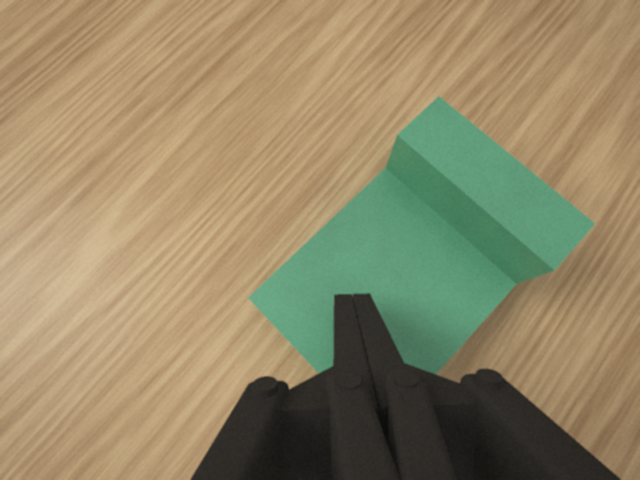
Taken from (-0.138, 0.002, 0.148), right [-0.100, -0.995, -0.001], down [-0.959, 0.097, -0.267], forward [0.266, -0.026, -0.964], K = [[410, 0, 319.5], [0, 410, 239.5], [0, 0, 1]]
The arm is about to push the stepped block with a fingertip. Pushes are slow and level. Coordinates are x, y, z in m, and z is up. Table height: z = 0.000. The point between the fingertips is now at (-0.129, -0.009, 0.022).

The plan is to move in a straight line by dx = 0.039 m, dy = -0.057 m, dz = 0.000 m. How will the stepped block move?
It slides along with almost no turn.

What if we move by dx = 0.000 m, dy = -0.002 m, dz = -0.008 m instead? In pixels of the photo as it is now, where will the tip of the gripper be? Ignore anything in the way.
(356, 320)
